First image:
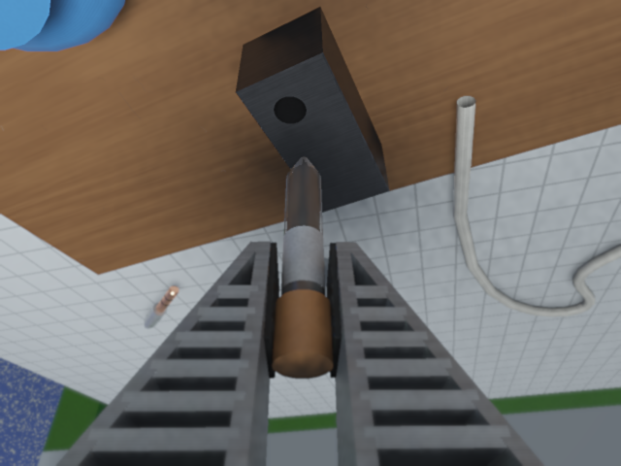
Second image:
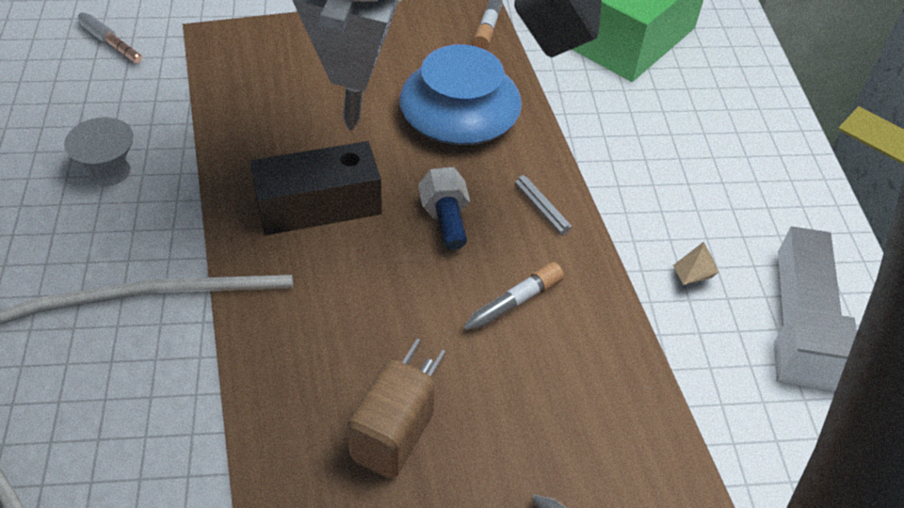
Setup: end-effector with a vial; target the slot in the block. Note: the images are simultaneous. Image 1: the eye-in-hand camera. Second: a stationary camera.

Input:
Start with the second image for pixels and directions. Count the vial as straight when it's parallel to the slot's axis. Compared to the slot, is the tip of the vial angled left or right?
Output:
Left.
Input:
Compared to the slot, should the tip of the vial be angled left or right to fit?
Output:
Right.
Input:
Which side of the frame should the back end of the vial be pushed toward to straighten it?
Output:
Left
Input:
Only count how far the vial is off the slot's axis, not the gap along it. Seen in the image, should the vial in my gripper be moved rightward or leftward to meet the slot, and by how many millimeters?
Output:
Leftward, 1 mm
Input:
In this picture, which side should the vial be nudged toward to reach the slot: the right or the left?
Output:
It should be nudged toward the left.
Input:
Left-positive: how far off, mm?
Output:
-1 mm
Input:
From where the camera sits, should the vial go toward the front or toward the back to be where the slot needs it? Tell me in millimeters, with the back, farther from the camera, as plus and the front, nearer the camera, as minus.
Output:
+5 mm
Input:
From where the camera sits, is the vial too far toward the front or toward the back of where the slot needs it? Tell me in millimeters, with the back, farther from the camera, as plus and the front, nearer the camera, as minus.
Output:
-5 mm
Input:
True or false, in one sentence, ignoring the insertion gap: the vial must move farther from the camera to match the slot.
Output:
True, it must move farther from the camera.
